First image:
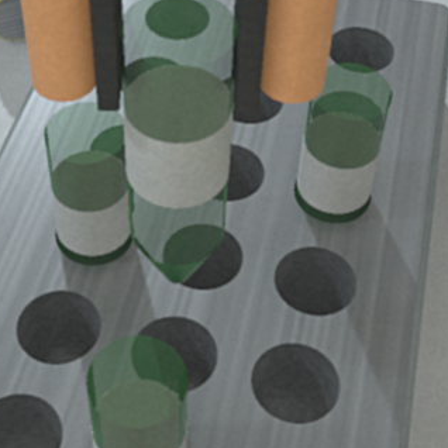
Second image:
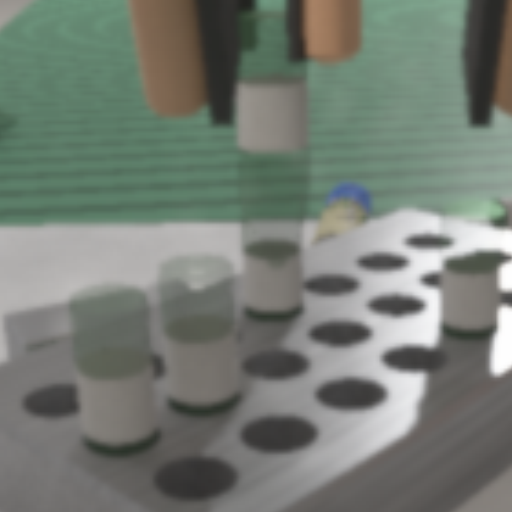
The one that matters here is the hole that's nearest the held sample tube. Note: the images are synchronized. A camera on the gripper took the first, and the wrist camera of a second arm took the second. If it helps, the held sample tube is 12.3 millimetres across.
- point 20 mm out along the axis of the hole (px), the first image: (175, 278)
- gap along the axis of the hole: 19 mm
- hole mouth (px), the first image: (174, 353)
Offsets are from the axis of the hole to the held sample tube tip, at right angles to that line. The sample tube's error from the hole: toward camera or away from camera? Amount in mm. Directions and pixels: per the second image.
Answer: Away from camera, 1 mm.
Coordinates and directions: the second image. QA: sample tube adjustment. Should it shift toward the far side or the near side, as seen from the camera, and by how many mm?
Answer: Near side, 1 mm
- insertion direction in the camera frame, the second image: [0.01, 0.97, 0.23]
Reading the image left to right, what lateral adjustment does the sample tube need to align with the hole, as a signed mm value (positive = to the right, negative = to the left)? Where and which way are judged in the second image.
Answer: -1 mm
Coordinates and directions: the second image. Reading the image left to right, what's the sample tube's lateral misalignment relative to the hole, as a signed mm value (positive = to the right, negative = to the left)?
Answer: +1 mm
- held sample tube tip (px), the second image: (277, 265)
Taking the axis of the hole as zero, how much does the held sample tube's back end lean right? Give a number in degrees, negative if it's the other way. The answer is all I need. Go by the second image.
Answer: 0
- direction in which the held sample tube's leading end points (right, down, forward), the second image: [0.01, 0.97, 0.23]
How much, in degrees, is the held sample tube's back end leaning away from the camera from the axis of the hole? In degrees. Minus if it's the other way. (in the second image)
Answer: 0
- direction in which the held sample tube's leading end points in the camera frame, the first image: [0.01, 0.68, 0.73]
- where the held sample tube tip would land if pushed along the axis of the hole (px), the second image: (280, 362)
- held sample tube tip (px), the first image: (176, 274)
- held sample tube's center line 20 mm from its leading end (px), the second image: (274, 158)
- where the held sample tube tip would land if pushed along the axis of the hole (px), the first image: (176, 347)
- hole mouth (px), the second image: (276, 364)
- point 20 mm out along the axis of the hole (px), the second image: (272, 264)
